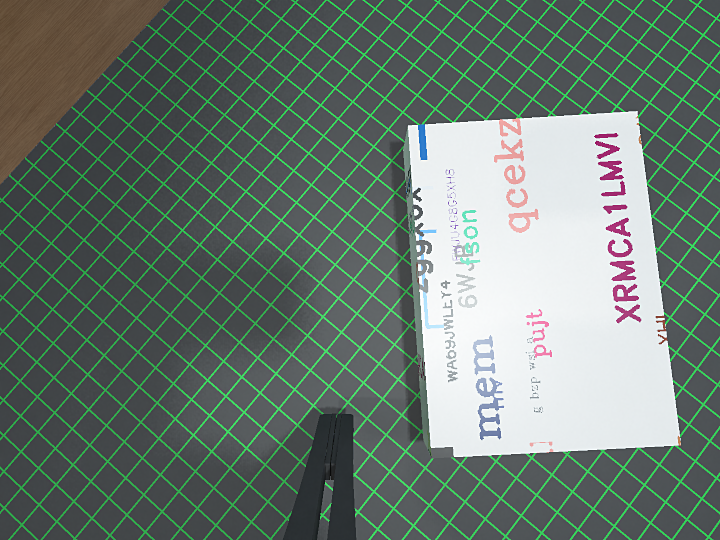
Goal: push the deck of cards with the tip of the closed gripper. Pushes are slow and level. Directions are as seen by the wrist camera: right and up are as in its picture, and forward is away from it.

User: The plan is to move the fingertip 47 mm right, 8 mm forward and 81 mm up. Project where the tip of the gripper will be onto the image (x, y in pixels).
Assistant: [481, 164]

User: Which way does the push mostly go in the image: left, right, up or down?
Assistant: up

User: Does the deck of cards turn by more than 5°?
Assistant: Yes.
